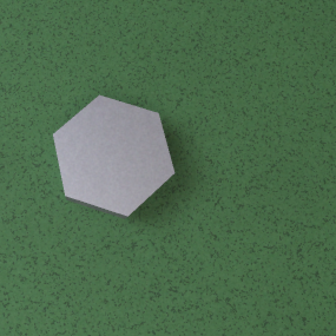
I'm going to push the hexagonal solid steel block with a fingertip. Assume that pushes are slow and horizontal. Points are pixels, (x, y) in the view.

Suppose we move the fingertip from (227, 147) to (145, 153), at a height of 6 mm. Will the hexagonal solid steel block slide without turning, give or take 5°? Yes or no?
Yes
